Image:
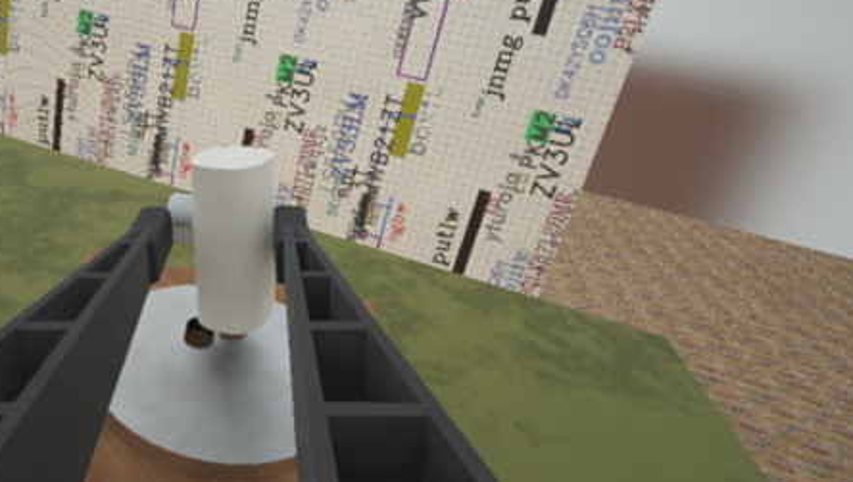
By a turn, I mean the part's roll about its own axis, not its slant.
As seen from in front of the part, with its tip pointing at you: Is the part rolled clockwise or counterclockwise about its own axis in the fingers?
counterclockwise
